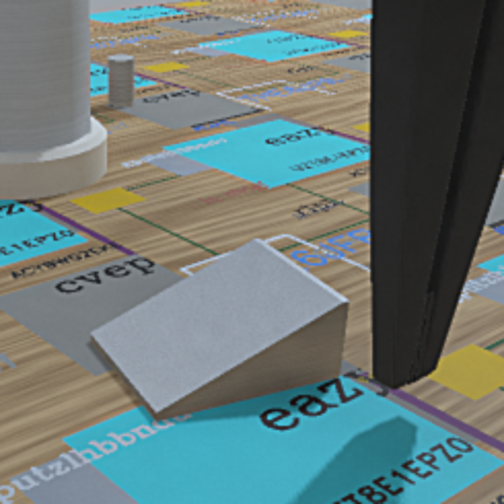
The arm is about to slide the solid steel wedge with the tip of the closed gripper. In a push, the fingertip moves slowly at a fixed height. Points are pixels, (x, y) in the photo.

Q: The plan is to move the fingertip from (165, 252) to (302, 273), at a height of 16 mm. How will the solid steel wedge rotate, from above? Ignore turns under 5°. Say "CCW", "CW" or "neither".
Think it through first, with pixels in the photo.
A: In the photo, it goes mostly right.
The center of mass is at (234, 328). Projected to the push's height, it's at (235, 309).
The push's line passes above the center of mass.
Pushing right, above the center of mass, turns it clockwise.
Answer: CW
